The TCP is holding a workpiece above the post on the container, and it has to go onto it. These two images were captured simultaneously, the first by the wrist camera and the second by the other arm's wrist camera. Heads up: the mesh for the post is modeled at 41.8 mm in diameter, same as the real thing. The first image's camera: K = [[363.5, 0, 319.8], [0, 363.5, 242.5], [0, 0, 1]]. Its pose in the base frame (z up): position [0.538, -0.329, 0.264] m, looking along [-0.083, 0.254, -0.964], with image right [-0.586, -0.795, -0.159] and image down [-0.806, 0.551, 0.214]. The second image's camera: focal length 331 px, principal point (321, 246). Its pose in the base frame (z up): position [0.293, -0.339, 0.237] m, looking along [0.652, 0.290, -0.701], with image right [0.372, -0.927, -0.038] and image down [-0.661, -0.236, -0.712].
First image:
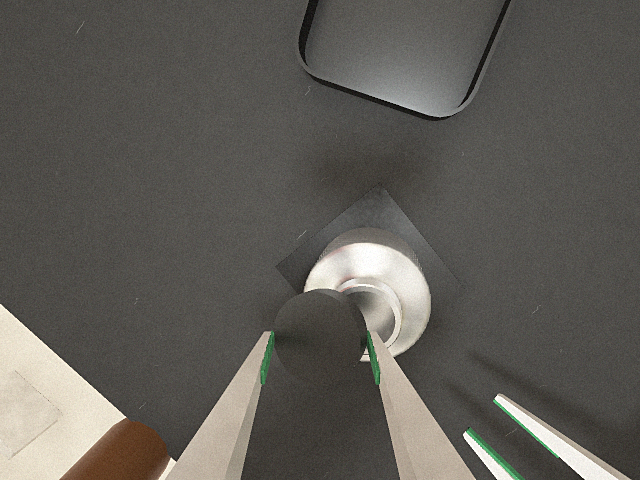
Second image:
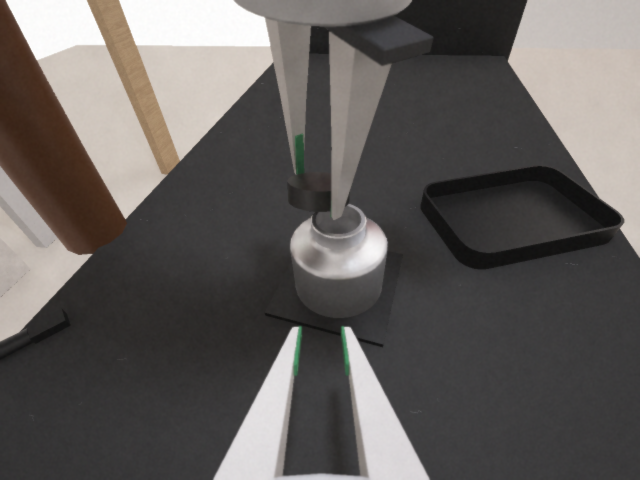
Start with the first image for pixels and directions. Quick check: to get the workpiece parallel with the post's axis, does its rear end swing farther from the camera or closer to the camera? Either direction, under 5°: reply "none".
Farther

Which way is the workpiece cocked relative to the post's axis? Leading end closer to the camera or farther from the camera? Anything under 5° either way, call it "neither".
Farther

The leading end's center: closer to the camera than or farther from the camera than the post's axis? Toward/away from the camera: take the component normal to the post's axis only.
Farther

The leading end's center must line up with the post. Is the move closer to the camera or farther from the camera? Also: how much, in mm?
Closer, 8.3 mm
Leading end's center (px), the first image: (325, 331)
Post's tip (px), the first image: (363, 320)
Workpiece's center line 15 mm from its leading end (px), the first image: (314, 338)
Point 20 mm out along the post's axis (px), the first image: (361, 337)
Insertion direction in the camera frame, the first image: [0.16, -0.21, 0.96]
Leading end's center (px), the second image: (318, 200)
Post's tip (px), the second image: (338, 218)
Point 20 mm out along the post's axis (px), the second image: (338, 196)
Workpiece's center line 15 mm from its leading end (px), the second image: (319, 181)
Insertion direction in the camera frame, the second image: [0.04, 0.71, 0.70]
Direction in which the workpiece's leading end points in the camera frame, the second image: [-0.03, 0.88, 0.48]
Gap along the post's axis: 6.7 mm
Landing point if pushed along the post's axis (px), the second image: (319, 207)
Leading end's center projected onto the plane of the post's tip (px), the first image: (326, 326)

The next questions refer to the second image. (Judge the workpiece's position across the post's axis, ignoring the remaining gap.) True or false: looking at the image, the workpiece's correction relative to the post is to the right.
True

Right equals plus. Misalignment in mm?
-14.6 mm
